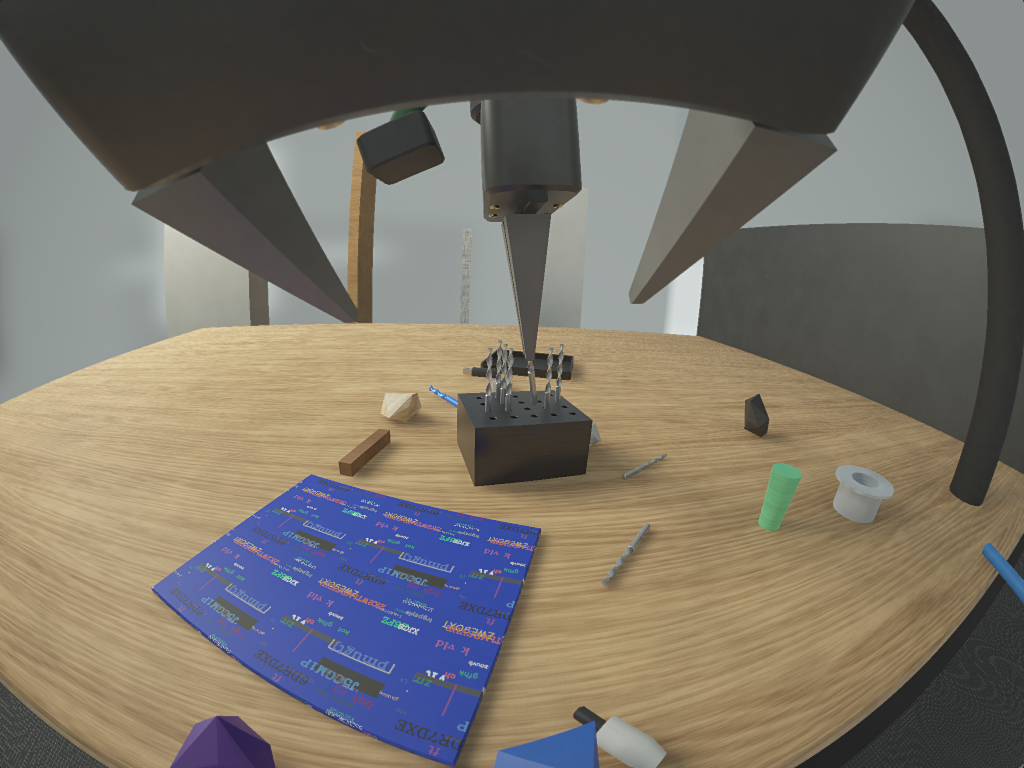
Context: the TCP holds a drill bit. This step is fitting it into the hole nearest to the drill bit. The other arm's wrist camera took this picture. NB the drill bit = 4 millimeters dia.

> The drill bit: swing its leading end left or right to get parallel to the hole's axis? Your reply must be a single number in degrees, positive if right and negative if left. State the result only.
-8
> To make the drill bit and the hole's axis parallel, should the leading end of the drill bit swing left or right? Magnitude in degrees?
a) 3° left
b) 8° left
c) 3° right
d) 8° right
b
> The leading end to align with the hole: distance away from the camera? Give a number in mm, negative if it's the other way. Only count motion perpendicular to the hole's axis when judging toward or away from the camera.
-2
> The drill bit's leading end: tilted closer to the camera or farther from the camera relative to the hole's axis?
Farther
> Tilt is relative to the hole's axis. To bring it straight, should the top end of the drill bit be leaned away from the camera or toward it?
Lean it 19 degrees away from the camera.
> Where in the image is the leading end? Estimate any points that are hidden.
(534, 404)
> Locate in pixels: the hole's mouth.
(534, 415)
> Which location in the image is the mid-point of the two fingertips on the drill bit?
(528, 358)
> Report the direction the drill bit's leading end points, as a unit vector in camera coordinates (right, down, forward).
[0.12, 0.82, 0.56]
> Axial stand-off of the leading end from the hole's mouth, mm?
8 mm
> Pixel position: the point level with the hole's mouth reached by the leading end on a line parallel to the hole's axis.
(534, 414)
